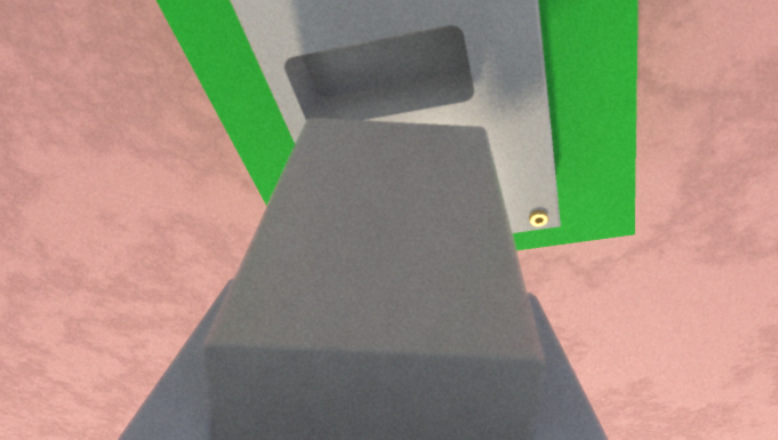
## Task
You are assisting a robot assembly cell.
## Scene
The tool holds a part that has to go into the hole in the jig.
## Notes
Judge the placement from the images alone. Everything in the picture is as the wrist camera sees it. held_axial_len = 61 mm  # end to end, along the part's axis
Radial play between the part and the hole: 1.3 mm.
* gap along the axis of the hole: 16 mm

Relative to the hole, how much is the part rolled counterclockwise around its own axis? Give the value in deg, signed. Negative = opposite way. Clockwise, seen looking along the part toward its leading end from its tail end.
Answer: -16

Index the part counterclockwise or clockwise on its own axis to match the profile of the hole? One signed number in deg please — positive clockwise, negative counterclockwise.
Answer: -16

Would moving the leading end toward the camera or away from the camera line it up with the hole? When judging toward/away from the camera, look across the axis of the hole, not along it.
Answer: toward

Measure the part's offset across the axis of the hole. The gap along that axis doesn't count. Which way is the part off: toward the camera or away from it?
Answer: Away from the camera, 9 mm.
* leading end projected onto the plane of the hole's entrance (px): [398, 114]
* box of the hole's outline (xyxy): [280, 22, 476, 129]
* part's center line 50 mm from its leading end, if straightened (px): [376, 382]
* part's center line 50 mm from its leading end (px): [379, 332]
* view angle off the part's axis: 27°
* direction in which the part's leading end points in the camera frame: [0.01, -0.46, 0.89]

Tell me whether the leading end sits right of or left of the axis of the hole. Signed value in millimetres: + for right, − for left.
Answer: 5

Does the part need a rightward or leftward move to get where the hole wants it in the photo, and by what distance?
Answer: Leftward, 5 mm

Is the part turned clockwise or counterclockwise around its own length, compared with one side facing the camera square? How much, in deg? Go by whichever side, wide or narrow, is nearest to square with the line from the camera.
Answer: counterclockwise, 3°
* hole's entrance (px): [380, 80]
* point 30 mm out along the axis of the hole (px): [368, 167]

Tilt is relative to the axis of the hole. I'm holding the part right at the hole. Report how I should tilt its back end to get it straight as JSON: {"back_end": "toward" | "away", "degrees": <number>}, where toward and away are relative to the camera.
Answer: {"back_end": "away", "degrees": 12}
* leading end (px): [394, 158]
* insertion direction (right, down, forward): [0.03, -0.63, 0.77]
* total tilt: 12°
